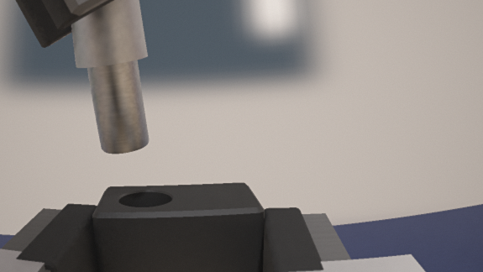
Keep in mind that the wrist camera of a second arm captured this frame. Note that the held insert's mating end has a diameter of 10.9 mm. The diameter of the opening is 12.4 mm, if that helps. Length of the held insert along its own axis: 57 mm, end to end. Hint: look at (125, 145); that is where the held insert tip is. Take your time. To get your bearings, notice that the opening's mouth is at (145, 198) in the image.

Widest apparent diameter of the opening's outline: 53 px
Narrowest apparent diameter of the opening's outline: 16 px
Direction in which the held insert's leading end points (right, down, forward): [0.10, 0.96, 0.24]
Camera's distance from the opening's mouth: 9.8 cm
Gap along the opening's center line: 13 mm
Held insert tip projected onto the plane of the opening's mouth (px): (128, 200)

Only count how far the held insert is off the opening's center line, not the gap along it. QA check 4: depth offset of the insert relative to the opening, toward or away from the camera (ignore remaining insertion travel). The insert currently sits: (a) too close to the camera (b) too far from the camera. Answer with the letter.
a

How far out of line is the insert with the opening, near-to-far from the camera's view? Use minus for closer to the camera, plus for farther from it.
-1 mm

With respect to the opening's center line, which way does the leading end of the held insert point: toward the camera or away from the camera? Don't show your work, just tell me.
Away

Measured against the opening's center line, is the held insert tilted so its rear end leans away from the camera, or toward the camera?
Toward

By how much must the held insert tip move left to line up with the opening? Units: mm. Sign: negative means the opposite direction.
-4

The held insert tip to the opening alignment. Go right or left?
Right

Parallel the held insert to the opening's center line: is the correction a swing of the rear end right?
Yes
